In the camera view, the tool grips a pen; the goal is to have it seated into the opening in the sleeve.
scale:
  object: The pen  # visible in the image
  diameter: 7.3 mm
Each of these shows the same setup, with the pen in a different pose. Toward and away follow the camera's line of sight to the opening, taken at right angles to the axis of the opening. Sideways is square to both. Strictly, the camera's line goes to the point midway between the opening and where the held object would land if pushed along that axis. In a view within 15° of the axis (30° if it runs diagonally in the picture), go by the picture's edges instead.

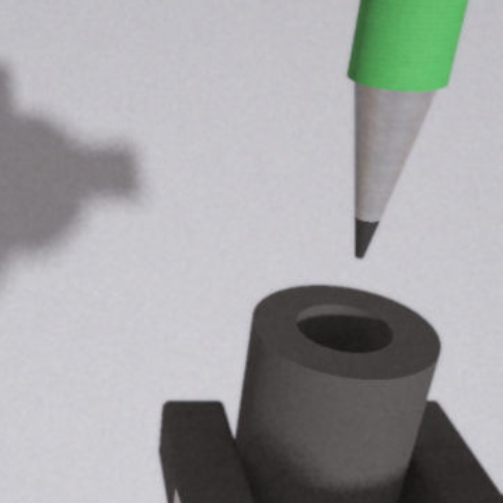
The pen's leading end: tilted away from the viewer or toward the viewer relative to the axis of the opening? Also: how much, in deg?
0°
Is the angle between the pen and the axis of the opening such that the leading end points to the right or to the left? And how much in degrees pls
0°
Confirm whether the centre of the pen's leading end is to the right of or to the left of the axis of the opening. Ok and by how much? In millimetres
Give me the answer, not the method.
0.0 mm
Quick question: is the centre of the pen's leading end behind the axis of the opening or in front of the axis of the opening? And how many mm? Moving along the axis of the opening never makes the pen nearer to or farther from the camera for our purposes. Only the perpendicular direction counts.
0.2 mm in front
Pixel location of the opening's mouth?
(344, 327)
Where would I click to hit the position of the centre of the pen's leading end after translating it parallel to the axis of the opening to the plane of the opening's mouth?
(344, 328)
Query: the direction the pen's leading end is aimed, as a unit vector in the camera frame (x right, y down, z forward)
[0.00, 0.86, 0.51]

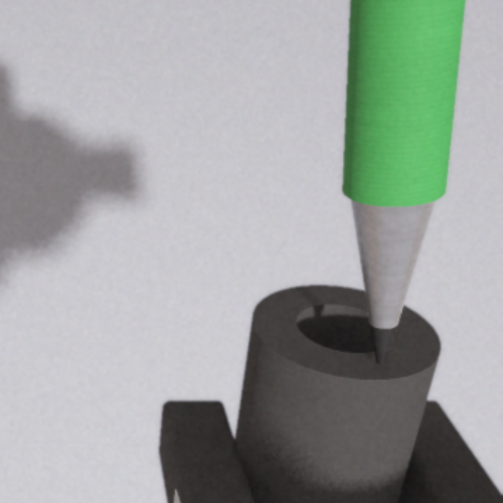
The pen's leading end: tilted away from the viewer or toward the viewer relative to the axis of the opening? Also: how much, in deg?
0°
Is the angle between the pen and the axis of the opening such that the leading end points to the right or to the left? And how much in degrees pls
8° right
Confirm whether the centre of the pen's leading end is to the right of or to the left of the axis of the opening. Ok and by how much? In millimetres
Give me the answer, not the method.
3.6 mm right
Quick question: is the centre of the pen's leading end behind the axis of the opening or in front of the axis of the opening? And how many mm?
4.8 mm in front
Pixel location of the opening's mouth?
(344, 327)
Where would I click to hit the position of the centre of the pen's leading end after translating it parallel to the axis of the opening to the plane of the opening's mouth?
(380, 364)
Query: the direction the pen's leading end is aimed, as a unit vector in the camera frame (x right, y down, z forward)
[0.12, 0.89, 0.45]

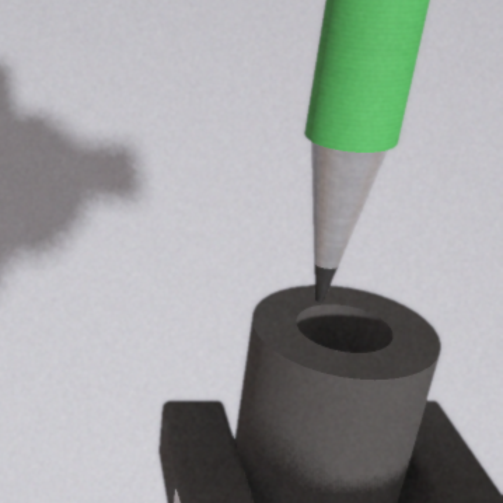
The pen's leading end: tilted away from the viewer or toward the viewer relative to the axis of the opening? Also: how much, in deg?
0°
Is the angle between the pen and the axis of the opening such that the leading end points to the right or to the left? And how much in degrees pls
0°
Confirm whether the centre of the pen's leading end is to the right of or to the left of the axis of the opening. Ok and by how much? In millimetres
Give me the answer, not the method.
2.5 mm left
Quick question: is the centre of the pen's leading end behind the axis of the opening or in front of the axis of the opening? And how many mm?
0.4 mm behind
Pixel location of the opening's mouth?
(344, 327)
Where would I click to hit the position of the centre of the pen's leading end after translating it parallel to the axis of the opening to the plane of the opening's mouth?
(315, 320)
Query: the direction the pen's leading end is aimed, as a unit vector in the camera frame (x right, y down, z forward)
[0.00, 0.86, 0.51]

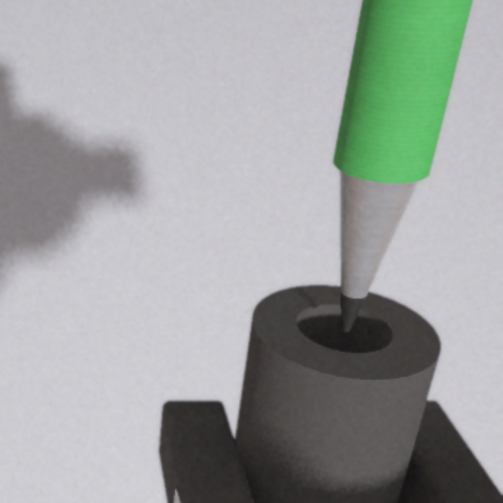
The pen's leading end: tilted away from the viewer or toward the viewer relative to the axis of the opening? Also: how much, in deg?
0°
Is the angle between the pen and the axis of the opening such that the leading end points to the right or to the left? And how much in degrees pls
0°
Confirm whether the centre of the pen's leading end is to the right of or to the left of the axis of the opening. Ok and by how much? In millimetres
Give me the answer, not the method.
0.2 mm right
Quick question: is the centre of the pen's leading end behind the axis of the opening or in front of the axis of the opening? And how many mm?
1.4 mm in front
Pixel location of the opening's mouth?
(344, 327)
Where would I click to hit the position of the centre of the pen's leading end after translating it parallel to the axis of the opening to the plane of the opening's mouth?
(344, 335)
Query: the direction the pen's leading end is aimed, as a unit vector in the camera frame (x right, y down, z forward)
[0.00, 0.86, 0.51]

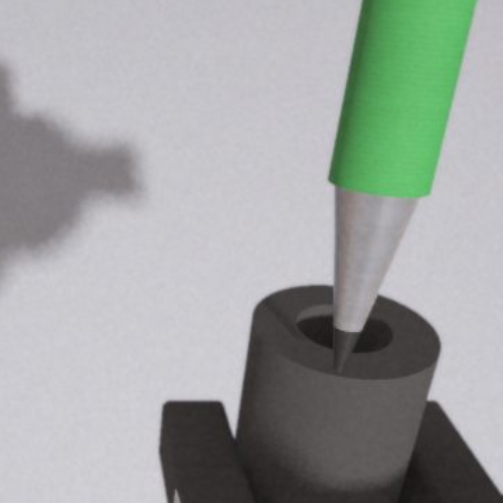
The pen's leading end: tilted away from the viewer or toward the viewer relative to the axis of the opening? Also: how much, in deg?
10° toward
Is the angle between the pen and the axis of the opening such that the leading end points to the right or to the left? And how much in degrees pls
0°
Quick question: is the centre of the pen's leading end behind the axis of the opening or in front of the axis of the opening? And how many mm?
8.5 mm in front
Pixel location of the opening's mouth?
(344, 327)
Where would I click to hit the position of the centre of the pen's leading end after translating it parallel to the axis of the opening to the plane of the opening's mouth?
(336, 378)
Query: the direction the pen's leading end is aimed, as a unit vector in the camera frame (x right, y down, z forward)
[-0.07, 0.93, 0.36]

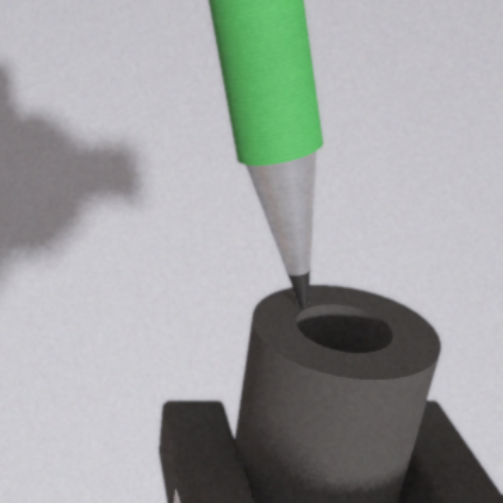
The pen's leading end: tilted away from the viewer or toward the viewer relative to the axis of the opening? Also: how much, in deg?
1° toward
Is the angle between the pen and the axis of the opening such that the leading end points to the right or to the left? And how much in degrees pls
17° right
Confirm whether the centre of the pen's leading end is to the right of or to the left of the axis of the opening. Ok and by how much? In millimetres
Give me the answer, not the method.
3.8 mm left
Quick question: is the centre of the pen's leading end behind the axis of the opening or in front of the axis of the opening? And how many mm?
2.0 mm behind
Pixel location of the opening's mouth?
(344, 327)
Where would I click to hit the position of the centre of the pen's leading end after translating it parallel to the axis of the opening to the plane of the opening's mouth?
(303, 309)
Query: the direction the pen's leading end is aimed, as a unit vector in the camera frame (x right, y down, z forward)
[0.26, 0.89, 0.38]

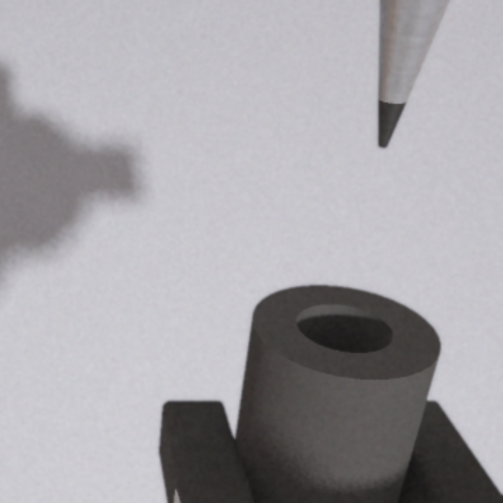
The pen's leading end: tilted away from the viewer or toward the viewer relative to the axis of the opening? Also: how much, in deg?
0°
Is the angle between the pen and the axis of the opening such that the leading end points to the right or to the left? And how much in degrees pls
0°
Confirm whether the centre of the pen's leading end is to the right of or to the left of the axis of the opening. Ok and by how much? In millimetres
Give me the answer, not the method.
0.0 mm
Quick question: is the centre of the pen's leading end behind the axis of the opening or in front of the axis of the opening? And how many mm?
0.0 mm
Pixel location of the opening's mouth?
(344, 327)
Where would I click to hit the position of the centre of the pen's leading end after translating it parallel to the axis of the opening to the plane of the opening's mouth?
(344, 327)
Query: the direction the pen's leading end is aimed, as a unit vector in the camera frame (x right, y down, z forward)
[0.00, 0.86, 0.51]

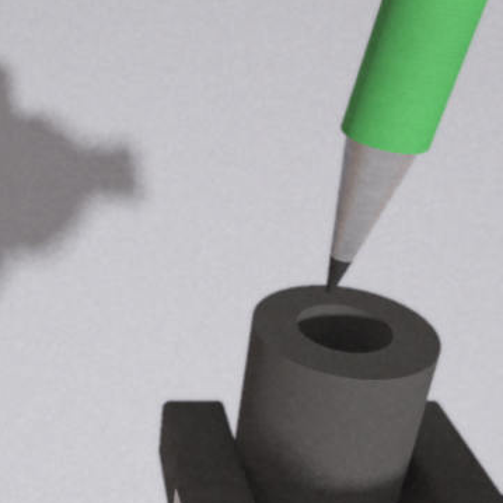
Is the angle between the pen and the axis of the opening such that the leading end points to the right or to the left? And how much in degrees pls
7° left
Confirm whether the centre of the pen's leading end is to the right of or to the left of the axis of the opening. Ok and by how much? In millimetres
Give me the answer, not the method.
1.9 mm left
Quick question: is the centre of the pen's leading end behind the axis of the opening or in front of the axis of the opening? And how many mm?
3.4 mm behind
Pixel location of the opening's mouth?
(344, 327)
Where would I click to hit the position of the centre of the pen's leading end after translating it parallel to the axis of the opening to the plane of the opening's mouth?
(326, 306)
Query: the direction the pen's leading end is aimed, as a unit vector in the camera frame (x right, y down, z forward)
[-0.12, 0.84, 0.54]
